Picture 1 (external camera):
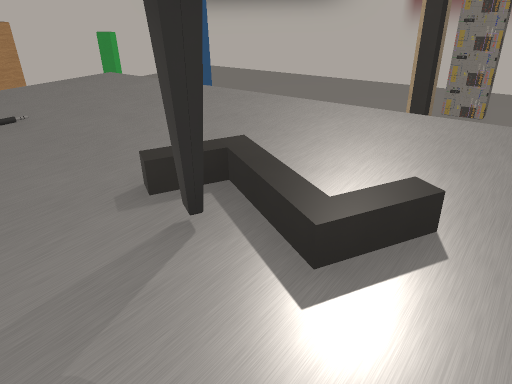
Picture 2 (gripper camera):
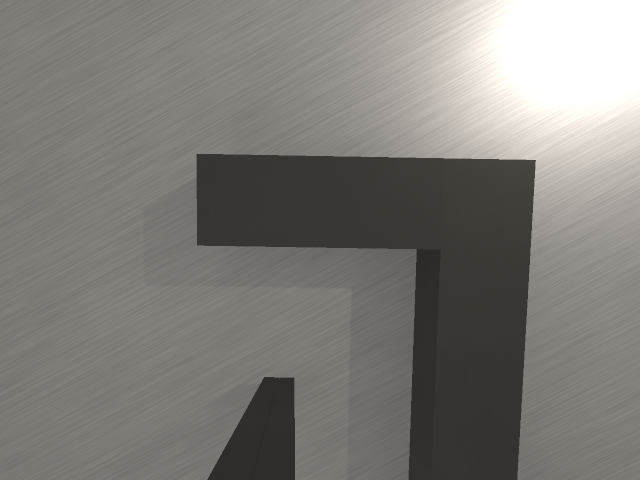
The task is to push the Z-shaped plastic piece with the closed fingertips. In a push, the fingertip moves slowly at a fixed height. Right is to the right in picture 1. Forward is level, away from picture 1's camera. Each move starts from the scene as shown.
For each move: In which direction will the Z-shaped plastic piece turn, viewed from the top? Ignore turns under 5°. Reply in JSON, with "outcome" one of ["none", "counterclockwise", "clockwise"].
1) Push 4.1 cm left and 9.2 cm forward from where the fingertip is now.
{"outcome": "clockwise"}
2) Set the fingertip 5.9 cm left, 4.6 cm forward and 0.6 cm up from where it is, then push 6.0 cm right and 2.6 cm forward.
{"outcome": "clockwise"}
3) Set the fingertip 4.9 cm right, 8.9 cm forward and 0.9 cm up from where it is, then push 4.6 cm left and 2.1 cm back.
{"outcome": "counterclockwise"}
